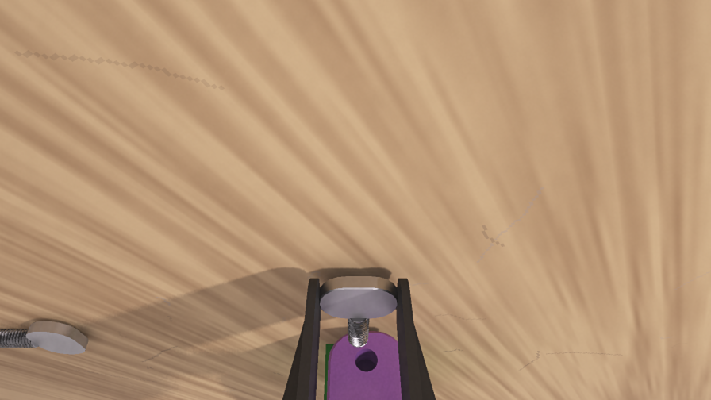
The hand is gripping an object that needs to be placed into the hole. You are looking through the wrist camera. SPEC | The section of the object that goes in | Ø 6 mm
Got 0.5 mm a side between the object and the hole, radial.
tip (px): [358, 338]
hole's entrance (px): [366, 360]
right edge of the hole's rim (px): [377, 360]
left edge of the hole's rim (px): [354, 359]
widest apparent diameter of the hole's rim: 23 px
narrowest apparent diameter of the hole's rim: 23 px
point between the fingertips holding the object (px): [358, 285]
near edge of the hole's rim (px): [366, 371]
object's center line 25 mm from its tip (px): [358, 288]
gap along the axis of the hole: 11.8 mm
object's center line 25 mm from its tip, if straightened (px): [358, 300]
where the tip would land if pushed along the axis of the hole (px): [358, 352]
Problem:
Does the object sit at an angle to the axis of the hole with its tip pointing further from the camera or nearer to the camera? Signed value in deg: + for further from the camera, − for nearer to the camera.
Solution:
-7
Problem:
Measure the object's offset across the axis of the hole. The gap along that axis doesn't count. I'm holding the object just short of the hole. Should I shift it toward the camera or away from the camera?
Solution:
I should shift it toward the camera.
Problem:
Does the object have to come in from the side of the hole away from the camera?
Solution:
Yes
